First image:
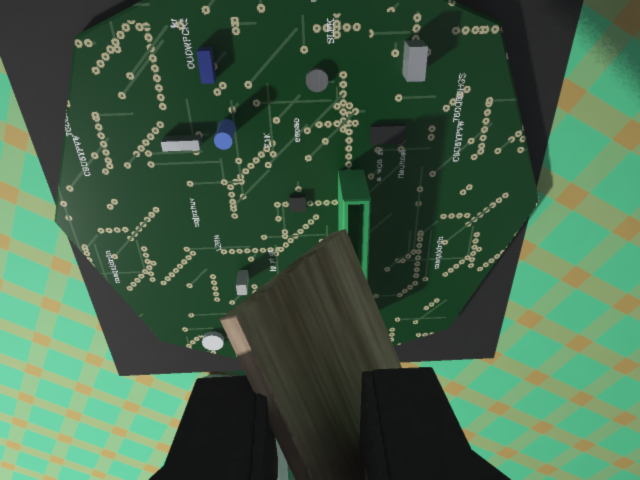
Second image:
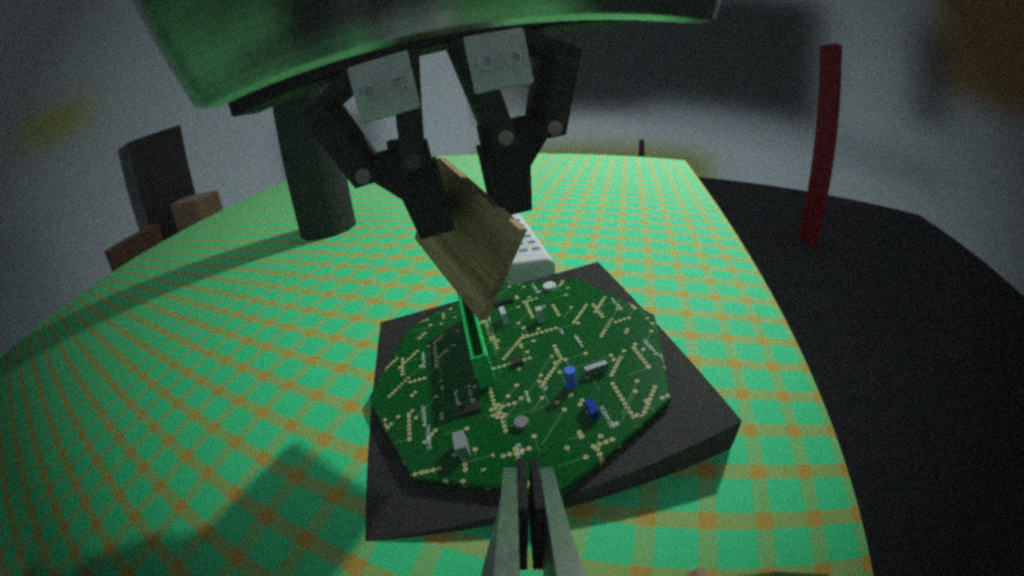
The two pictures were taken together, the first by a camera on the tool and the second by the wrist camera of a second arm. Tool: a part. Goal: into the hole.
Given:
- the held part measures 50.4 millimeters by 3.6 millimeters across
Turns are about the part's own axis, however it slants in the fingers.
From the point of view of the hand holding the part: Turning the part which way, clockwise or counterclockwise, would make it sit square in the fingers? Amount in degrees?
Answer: Clockwise, 23.2°
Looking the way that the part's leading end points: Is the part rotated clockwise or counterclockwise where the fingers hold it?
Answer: Counterclockwise
